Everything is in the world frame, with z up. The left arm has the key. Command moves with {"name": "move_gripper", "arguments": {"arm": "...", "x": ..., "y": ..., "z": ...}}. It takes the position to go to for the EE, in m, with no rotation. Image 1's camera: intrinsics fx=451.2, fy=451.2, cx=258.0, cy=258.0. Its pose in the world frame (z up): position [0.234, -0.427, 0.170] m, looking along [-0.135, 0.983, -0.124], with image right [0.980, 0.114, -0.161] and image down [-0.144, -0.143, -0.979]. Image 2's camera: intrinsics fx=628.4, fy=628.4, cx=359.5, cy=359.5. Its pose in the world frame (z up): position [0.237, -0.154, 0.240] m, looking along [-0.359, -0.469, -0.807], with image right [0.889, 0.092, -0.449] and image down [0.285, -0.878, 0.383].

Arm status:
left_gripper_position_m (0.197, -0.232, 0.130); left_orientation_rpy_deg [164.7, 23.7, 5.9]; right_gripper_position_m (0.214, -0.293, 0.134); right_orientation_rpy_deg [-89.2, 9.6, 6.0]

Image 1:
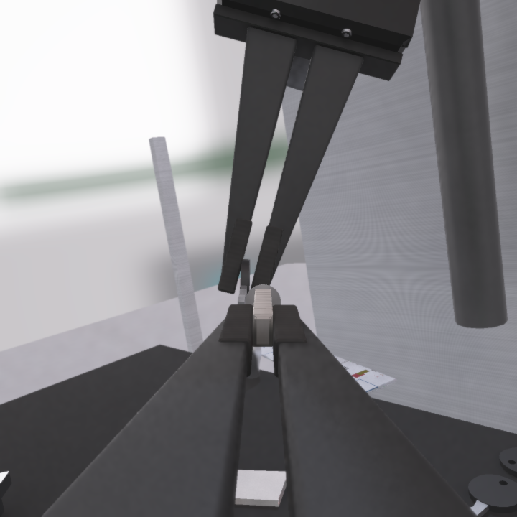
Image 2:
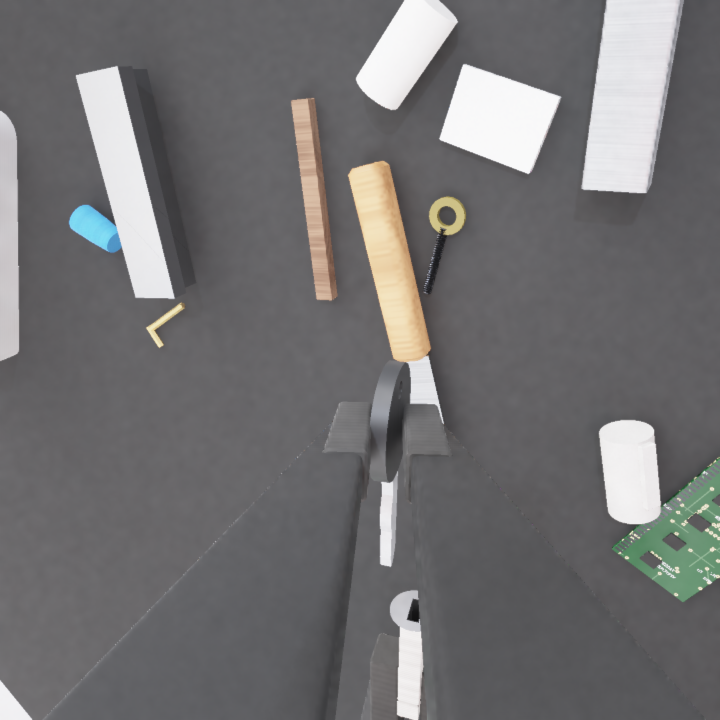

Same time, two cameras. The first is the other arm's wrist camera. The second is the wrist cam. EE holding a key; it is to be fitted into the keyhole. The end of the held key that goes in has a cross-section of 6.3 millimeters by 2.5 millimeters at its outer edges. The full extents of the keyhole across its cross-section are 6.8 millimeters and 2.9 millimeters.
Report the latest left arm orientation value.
[164.7, 23.7, 5.9]

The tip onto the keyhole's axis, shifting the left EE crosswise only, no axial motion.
{"name": "move_gripper", "arguments": {"arm": "left", "x": 0.206, "y": -0.231, "z": 0.132}}
